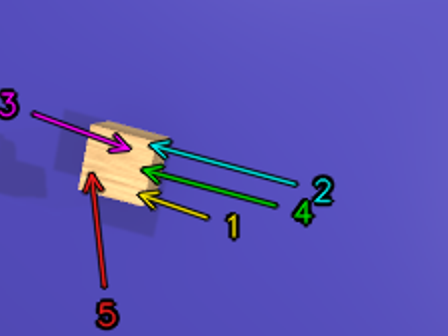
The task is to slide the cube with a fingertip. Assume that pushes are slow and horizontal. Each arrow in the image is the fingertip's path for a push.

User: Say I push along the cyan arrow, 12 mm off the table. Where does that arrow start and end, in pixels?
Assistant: From (295, 184) to (152, 145)

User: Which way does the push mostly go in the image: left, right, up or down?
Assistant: left

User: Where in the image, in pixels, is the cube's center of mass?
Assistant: (125, 162)

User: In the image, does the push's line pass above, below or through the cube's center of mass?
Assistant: Above it

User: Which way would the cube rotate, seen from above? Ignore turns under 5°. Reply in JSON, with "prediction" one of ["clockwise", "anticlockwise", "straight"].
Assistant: {"prediction": "anticlockwise"}
